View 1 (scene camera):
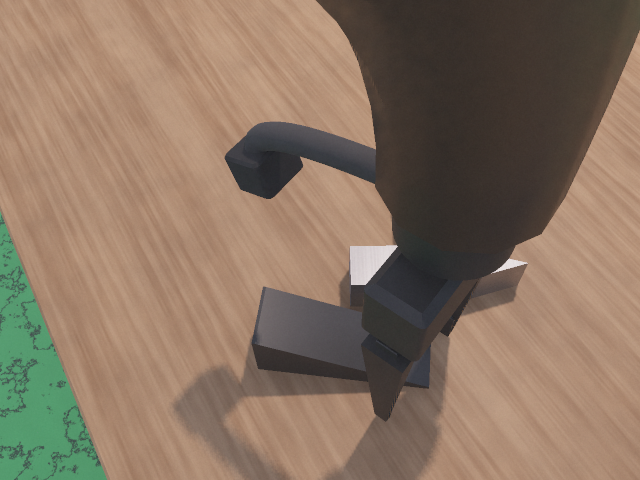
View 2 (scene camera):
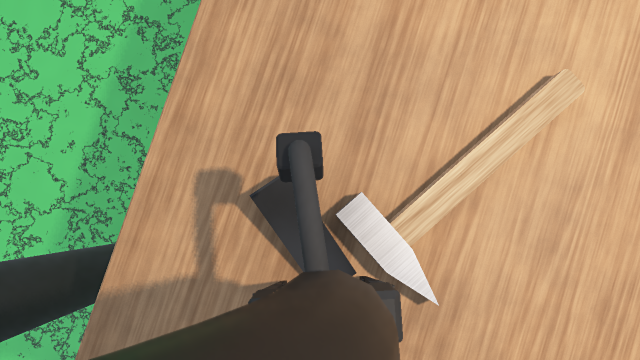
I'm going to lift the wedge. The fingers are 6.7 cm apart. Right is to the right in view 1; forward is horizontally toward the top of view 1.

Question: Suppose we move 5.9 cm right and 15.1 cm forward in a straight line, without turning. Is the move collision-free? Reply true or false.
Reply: false
